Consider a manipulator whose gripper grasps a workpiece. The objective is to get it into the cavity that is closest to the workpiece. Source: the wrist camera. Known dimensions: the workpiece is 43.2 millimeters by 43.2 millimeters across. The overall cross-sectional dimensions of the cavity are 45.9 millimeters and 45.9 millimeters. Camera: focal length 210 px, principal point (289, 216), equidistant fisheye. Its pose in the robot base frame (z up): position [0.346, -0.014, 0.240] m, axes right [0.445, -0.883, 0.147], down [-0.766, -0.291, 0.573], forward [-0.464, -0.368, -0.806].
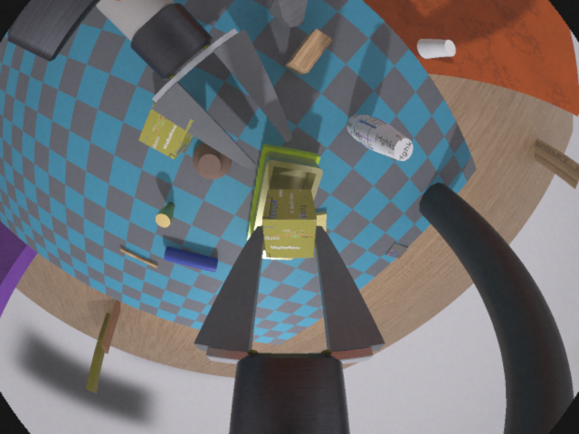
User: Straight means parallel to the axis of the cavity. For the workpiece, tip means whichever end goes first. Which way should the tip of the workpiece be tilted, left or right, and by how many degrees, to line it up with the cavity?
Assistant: Left, 7.7 degrees
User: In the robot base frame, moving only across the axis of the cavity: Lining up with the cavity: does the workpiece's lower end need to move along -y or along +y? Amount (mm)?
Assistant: 3.4 mm +y
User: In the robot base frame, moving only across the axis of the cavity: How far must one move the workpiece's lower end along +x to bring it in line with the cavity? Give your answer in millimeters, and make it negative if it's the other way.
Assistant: +14.0
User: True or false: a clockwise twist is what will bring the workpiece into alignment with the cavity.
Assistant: True
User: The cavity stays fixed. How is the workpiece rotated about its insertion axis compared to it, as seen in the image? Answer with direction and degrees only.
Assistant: counterclockwise 13.3 degrees
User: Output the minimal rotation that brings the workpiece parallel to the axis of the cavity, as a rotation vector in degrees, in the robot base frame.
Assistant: [8, 2, 0]
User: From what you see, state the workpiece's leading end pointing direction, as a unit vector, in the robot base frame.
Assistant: [0.04, -0.15, -0.99]
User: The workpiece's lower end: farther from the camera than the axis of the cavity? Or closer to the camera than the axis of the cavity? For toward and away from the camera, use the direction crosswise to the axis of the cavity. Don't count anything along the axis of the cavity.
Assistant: farther
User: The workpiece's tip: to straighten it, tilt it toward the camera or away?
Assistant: Toward, by 3.9°.
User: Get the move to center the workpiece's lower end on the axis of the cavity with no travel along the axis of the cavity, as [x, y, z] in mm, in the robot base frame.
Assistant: [14.0, 3.4, 0.0]
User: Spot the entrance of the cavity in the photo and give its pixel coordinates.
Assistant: (290, 189)
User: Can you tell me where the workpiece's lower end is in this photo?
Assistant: (289, 207)
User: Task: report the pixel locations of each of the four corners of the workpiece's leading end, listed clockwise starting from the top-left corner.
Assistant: (268, 189), (310, 189), (308, 224), (270, 224)
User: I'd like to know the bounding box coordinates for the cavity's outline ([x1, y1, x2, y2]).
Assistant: [265, 166, 316, 209]
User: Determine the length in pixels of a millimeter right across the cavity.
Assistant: 0.9
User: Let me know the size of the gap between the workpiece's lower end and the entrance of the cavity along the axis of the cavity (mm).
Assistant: 14.2
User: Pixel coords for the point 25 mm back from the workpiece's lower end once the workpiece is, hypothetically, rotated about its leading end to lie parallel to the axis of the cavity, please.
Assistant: (293, 221)
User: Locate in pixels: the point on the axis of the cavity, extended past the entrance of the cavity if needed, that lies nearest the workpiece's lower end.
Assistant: (292, 195)
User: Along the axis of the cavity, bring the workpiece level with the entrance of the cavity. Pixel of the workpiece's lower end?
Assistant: (287, 200)
